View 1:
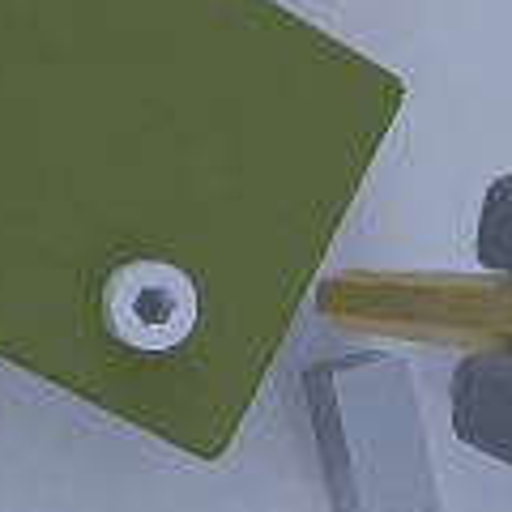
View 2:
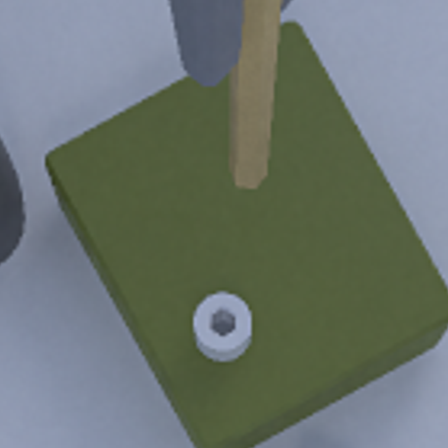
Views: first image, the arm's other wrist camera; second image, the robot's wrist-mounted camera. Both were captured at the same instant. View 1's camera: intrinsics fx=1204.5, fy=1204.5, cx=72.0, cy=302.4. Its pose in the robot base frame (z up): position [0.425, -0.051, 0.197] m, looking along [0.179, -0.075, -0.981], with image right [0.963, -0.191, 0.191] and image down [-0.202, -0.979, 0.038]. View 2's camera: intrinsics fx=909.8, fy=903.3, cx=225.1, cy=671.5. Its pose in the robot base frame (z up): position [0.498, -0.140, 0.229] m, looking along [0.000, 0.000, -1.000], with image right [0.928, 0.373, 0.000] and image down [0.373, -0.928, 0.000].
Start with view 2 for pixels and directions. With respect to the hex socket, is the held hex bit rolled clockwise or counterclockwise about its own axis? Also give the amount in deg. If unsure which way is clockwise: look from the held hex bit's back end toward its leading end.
counterclockwise, 20°

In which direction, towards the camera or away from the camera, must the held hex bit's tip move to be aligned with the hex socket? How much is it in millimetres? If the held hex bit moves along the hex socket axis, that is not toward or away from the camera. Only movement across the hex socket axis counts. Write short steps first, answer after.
View 2: leading end at (248, 173), hex socket at (222, 321)
View 1: leading end at (338, 299), hex socket at (154, 306)
Let g be the gap along the axis, d the offset away from view 2's camera, and s the offset to the right in view 2
s ≈ 4.2 mm
In view 2 it looks 22.1 mm out along the axis: 0.36 g + 0.93 d - 0.02 s = 22.1
In view 1 it looks 17.8 mm out along the axis: 0.26 g - 0.64 d + 0.73 s = 17.8
Solving: g = 59.1 mm, d = 1.0 mm
Answer: towards, 1.0 mm

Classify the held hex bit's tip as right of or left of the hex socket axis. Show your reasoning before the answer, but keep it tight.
Leading end at (248, 173), hex socket at (222, 321)
Gap along the axis ≈ 59.0 mm
Pushed straight in, it lands at (241, 317)
Its miss has a component of 18.9 px right
Scale that way ≈ 4.47 px/mm
Offset = 18.9 / 4.47 = 4.2 mm
Answer: right
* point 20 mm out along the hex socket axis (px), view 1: (194, 312)
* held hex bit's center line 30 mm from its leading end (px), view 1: (503, 313)
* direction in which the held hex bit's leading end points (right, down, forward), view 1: [-0.19, -0.04, 0.98]
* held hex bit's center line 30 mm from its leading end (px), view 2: (254, 42)
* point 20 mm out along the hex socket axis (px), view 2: (222, 283)
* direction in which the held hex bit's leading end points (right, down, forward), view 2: [0.00, 0.00, 1.00]
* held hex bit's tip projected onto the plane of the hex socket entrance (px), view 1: (174, 285)

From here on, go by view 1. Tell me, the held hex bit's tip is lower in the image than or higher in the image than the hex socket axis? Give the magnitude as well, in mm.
higher, 3.4 mm

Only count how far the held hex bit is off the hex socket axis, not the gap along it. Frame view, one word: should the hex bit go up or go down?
down
